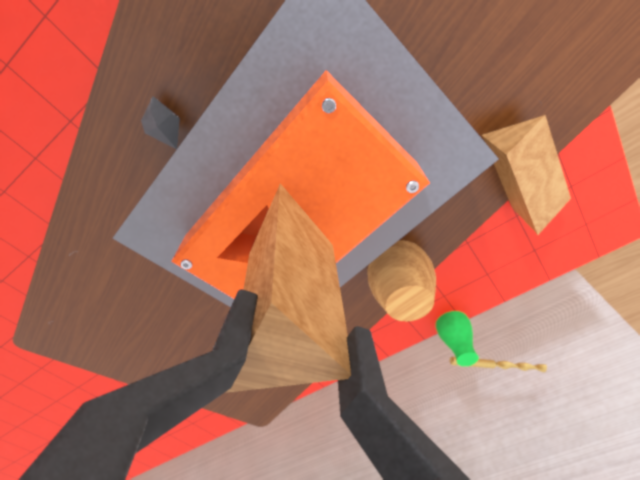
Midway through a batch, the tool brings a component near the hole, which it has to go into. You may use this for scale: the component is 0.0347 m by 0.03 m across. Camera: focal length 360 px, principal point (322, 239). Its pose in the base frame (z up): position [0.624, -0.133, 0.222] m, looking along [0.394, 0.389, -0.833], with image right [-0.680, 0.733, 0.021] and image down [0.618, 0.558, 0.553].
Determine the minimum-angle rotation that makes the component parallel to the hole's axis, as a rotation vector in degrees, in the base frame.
[2, 2, 0]
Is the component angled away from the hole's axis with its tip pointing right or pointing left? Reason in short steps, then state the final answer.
Tip at (287, 229)
50 mm back along its center line: (285, 322)
If it were straight, that would be at (277, 323)
The difference has a component of 7.8 px right
At about 3.55 px/mm, that's 7.8 / 3.55 = 2.2 mm
Its tail end leans asin(2.2 / 50) = 3° that way, so its tip points left
=> Left
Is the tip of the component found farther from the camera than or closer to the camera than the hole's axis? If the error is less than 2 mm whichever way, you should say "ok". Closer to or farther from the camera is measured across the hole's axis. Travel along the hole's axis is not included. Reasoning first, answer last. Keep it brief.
Tip at (287, 229), hole at (260, 246)
Gap along the axis ≈ 9.4 mm
Pushed straight in, it lands at (289, 217)
Its miss has a component of 33.1 px closer to the camera
Scale that way ≈ 1.95 px/mm
Offset = 33.1 / 1.95 = 17.0 mm
=> Closer
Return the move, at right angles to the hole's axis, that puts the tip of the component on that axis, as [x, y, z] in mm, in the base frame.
[19.7, 0.0, 0.0]
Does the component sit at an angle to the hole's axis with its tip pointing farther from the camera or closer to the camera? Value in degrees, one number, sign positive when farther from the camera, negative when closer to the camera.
1
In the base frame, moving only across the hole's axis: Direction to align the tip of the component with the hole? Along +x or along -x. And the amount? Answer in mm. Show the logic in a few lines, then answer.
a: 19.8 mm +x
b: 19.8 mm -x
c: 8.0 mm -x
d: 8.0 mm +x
Move right ≈ -10.1 mm, along [-0.51, 0.86, 0.00]
Move farther from the camera ≈ 17.0 mm, along [0.86, 0.51, 0.00]
x: -10.1 × -0.51 + 17.0 × 0.86 = 19.8 mm
=> a
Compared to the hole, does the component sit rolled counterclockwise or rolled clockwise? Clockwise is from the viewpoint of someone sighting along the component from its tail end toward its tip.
Counterclockwise
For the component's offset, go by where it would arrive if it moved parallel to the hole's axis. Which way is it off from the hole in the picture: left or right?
Right
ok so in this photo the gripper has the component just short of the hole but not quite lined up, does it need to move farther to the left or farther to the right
farther to the left
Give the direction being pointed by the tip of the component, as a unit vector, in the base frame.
[0.04, -0.03, -1.00]
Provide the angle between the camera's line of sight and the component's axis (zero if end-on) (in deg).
32°
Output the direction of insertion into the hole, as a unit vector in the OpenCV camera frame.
[-0.02, -0.55, 0.83]
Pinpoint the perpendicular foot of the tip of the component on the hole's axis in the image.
(257, 258)
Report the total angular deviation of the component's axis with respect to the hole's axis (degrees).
3°
